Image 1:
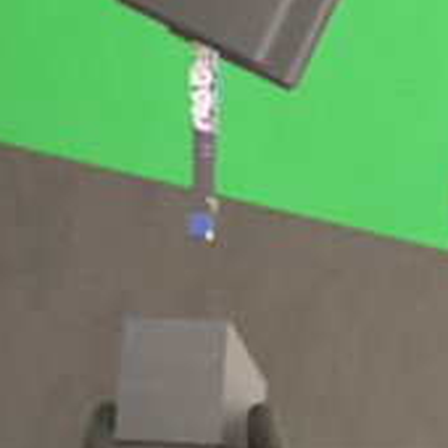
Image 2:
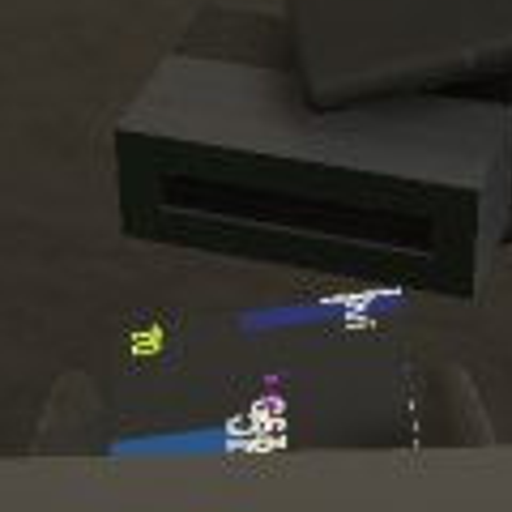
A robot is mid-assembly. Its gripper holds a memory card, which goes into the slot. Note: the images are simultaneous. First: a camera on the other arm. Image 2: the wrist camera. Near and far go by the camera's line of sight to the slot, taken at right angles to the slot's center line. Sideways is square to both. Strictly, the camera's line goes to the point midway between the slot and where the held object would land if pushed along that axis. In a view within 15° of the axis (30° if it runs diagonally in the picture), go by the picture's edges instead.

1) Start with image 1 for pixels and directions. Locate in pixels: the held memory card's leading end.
(203, 236)
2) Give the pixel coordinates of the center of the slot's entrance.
(202, 354)
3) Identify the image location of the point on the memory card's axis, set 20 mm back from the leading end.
(206, 68)
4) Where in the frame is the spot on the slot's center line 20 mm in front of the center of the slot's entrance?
(214, 198)
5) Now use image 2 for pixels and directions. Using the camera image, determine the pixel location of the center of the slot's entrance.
(293, 213)
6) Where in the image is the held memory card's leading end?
(259, 316)
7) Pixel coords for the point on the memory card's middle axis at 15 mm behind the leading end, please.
(262, 430)
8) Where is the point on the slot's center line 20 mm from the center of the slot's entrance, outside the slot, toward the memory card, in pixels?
(217, 344)
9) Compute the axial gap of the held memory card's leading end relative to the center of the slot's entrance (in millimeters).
14.4 mm
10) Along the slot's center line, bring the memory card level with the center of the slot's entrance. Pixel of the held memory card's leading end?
(311, 223)
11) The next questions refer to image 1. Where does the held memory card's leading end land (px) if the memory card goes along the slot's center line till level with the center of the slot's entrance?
(194, 350)
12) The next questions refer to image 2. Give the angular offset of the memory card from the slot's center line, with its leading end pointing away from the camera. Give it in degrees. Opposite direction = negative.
9
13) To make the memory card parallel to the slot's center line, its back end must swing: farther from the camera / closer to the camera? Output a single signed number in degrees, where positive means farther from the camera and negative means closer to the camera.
9
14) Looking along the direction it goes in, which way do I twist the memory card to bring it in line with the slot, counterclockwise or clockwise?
Twist it 8° clockwise.
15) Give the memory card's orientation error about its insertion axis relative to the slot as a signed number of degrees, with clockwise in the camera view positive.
-8°
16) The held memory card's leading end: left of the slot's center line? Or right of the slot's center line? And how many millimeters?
right, 1.9 mm
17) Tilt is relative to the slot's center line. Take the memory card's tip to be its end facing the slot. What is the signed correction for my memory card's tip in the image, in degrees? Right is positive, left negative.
18°
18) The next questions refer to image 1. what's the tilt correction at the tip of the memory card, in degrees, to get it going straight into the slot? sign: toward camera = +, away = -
+19°
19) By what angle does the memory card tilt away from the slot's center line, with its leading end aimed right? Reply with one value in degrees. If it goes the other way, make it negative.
4
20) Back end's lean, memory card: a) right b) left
b
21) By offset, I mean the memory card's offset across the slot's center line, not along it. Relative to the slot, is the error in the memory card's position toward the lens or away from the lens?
Toward the lens
